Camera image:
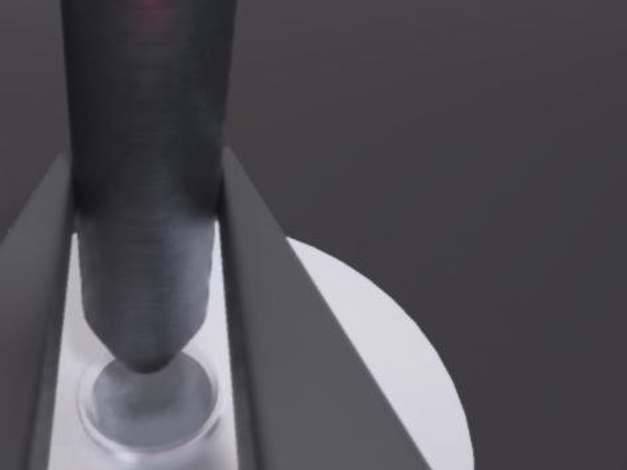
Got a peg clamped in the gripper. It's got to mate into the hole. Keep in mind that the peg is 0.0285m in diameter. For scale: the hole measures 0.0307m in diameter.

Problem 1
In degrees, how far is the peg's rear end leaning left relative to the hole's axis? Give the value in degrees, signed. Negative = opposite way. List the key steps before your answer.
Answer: Tip at [144, 347]
50 mm back along its center line: [146, 195]
If it were straight, that would be at [117, 181]
The difference has a component of 26.1 px right
At about 4.97 px/mm, that's 26.1 / 4.97 = 5.3 mm
Its rear end leans asin(5.3 / 50) = 6° that way, so its tip points left
So: -6
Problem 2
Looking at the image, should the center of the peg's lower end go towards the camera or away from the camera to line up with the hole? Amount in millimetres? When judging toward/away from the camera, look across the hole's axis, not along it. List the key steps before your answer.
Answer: Tip at [144, 347], hole at [150, 388]
Gap along the axis ≈ 14.1 mm
Pushed straight in, it lands at [150, 385]
Its miss has a component of 3.4 px away from the camera
Scale that way ≈ 3.24 px/mm
Offset = 3.4 / 3.24 = 1.0 mm
So: towards, 1.0 mm
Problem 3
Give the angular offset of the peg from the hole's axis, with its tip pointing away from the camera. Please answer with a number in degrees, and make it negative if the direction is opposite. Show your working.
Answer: Tip at [144, 347]
50 mm back along its center line: [146, 195]
If it were straight, that would be at [117, 181]
The difference has a component of 16.5 px towards the camera
At about 2.96 px/mm, that's 16.5 / 2.96 = 5.6 mm
Its rear end leans asin(5.6 / 50) = 6° that way, so its tip points away from the camera
So: 6
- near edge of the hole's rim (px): [158, 441]
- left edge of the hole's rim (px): [89, 399]
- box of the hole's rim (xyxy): [89, 342, 211, 442]
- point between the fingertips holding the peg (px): [146, 163]
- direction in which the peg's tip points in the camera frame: [0.01, 0.76, 0.65]
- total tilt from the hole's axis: 9°
